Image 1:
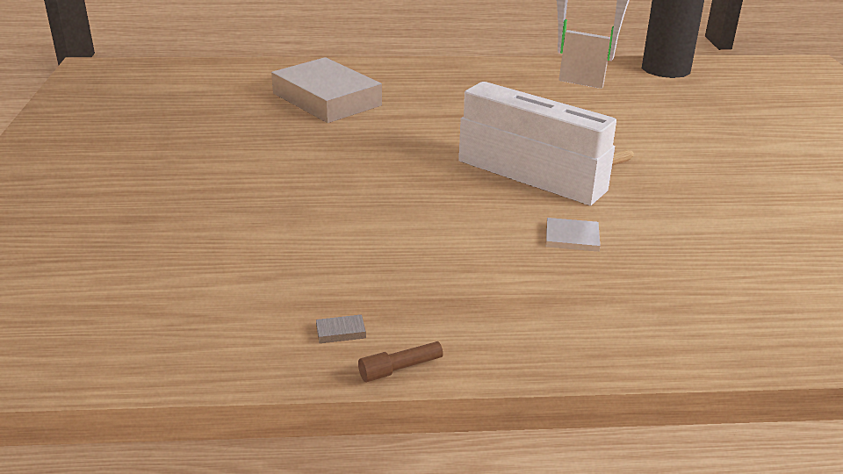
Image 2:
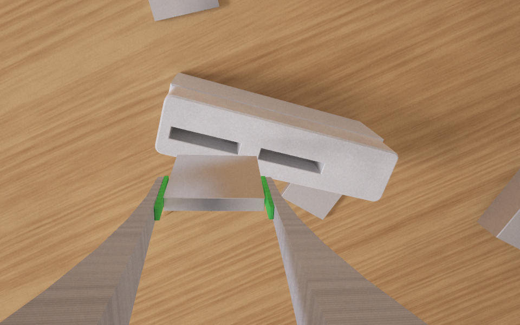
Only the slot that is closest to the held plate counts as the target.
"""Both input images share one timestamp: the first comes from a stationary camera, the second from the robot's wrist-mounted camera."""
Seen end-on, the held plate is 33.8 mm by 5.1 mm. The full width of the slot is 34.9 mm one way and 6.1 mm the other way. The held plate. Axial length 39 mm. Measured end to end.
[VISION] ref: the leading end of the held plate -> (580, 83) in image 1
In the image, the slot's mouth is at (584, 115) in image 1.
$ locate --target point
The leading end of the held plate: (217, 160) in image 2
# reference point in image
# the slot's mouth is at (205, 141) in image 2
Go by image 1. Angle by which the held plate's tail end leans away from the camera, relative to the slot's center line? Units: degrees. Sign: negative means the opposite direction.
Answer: 1.1
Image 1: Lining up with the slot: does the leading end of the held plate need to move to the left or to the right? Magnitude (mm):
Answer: right, 6 mm
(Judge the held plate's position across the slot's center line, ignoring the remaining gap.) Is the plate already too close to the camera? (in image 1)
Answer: No
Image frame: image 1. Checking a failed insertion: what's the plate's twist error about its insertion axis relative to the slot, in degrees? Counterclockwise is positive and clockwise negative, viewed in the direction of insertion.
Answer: 13.3°
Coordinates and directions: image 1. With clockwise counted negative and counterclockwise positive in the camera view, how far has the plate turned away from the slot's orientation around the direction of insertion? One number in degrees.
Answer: +13.3°
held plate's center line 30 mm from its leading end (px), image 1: (586, 45)
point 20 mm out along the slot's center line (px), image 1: (587, 91)
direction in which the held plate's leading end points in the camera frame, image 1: [-0.05, 0.85, 0.52]
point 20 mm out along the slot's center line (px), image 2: (204, 155)
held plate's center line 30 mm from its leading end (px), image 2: (215, 192)
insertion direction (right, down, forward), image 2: [-0.10, -0.37, 0.92]
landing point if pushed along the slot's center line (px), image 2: (217, 142)
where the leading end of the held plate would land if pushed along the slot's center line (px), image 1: (577, 114)
